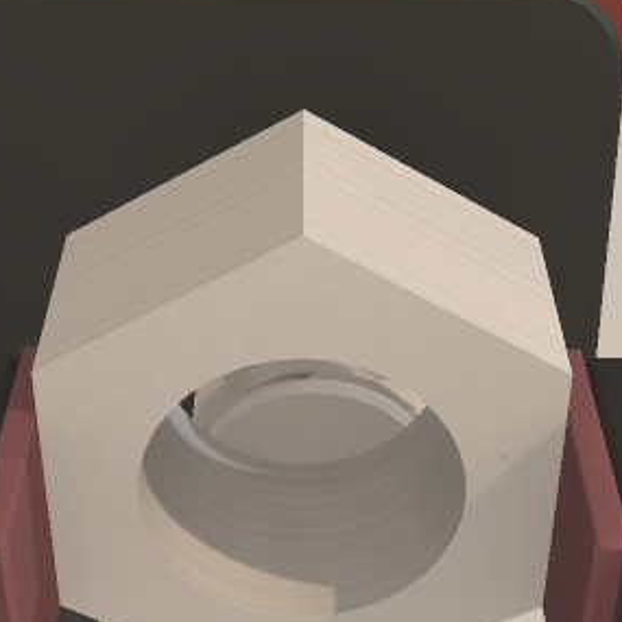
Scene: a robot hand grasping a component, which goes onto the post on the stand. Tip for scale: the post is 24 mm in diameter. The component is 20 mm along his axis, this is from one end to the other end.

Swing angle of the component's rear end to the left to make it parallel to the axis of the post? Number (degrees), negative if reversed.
0
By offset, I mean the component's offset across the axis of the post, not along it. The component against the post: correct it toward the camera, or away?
away
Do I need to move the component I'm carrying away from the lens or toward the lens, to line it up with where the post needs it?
I need to move it away from the lens.
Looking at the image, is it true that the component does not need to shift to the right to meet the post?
No
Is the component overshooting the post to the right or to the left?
left
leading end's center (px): (302, 349)
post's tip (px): (314, 490)
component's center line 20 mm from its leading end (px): (302, 493)
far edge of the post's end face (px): (313, 578)
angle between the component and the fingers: 0°
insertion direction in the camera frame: [-0.01, -0.60, 0.80]
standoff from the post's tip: 0.2 mm
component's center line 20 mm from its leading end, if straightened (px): (302, 493)
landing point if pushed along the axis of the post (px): (302, 348)
